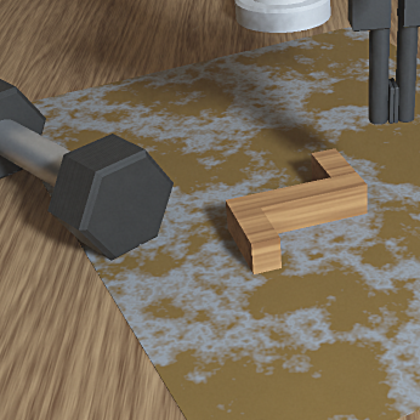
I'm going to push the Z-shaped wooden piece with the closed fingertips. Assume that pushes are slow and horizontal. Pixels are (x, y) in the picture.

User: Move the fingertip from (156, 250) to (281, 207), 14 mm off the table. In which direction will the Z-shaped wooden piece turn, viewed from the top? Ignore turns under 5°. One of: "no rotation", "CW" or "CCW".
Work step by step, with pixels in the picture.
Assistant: In the picture, it goes mostly right.
The center of mass is at (297, 206). Projected to the push's height, it's at (297, 201).
The push's line passes through the center of mass.
Pushing right, through the center of mass, slides it with almost no turn.
Answer: no rotation
